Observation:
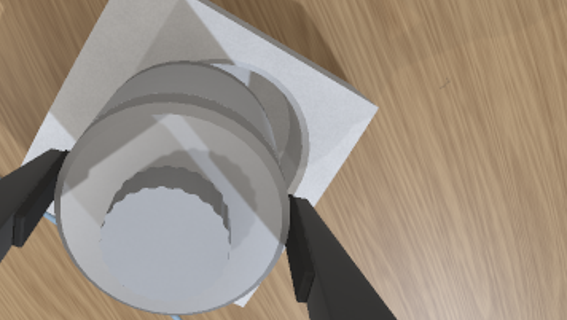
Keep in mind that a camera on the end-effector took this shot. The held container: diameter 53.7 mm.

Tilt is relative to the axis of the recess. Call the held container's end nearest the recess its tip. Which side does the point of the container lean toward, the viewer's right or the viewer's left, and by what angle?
The viewer's right, 4°

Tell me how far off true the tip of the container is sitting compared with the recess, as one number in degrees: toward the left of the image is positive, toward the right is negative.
-4°

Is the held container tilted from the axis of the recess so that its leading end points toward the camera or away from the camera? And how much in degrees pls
away, 1°

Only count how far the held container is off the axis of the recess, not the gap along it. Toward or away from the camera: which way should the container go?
Away from the camera

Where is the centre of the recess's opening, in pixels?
(216, 151)

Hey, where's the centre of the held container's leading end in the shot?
(185, 145)

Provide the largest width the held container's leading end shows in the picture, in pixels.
161 px

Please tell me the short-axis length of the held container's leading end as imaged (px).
151 px

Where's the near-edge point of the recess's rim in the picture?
(208, 65)

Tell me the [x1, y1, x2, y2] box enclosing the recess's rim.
[129, 66, 303, 229]

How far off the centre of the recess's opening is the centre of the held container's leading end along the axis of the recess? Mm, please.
4.1 mm

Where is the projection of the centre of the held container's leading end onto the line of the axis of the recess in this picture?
(217, 155)

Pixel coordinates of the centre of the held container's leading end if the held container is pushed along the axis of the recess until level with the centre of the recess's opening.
(185, 141)

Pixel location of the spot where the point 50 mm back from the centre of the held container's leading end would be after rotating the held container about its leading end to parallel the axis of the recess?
(187, 216)

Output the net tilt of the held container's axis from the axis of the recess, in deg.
4°
